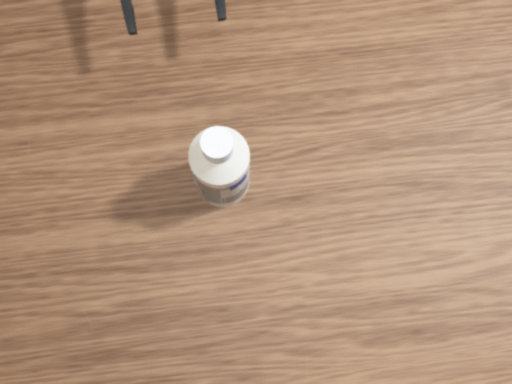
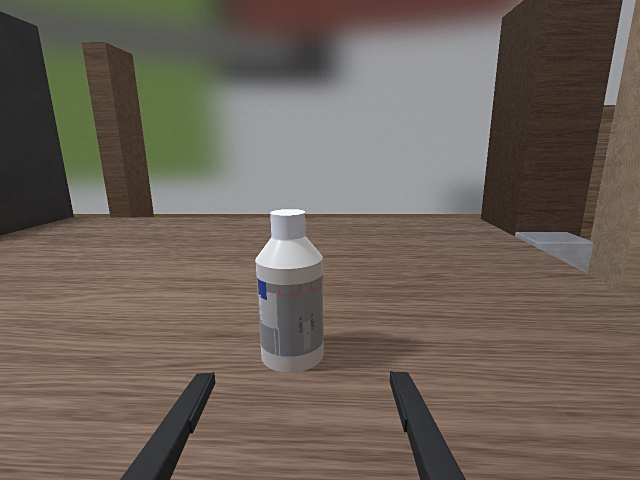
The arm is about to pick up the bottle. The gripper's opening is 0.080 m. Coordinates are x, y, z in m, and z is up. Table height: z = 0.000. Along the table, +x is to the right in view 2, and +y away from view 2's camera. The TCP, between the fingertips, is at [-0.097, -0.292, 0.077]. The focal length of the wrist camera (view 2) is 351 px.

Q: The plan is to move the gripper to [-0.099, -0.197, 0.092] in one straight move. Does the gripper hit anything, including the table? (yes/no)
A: no

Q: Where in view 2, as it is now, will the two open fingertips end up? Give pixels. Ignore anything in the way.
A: [248, 274] and [360, 273]

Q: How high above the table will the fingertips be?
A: 0.092 m
